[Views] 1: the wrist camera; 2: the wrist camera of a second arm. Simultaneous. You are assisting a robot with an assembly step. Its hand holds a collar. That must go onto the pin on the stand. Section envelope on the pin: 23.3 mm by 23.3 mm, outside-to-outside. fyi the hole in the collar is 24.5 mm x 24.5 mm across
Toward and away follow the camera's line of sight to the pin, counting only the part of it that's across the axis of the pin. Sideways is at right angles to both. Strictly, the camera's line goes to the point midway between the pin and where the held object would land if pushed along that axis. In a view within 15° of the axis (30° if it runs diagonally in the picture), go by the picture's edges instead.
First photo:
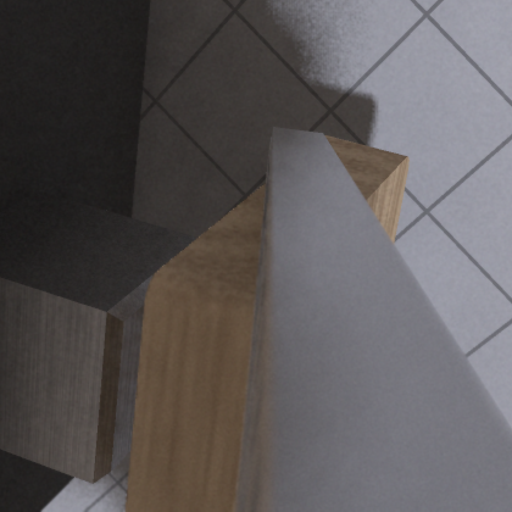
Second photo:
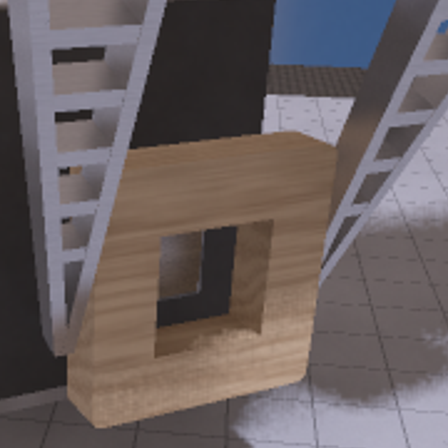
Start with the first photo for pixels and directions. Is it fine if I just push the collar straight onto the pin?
Yes. It's lined up and straight, so push it straight on.
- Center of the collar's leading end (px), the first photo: [227, 383]
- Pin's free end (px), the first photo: [158, 359]
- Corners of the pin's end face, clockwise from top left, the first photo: [123, 321], [202, 255], [186, 390], [110, 471]
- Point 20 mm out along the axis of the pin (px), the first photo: [310, 410]
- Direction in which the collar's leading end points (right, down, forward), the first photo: [-0.92, -0.26, 0.28]
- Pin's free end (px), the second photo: [159, 253]
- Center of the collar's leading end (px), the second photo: [182, 268]
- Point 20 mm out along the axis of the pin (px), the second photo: [211, 288]
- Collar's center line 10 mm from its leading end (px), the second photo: [209, 286]
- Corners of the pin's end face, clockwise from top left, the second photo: [117, 212], [205, 199], [197, 290], [113, 306]
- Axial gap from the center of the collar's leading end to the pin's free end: 9 mm
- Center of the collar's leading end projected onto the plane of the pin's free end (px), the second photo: [159, 252]
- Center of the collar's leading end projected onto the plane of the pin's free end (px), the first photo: [157, 360]
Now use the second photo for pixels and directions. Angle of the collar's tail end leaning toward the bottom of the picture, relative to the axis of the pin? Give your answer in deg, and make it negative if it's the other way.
-0.1
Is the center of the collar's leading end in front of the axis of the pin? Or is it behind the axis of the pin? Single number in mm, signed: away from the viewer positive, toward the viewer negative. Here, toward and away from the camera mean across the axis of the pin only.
0
